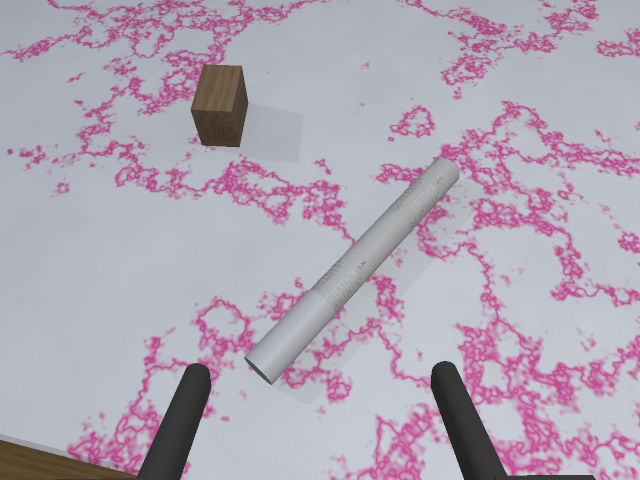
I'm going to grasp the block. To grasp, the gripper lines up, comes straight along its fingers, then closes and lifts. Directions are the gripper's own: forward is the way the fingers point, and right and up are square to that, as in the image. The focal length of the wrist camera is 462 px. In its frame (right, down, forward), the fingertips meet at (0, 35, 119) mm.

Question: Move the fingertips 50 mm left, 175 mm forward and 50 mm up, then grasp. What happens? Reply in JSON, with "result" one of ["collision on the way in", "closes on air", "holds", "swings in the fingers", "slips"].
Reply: {"result": "holds"}

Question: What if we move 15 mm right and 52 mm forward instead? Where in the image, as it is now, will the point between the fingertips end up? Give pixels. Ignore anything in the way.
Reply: (362, 288)

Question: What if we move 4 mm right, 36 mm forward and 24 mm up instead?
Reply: (333, 239)

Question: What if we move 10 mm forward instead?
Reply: (320, 353)
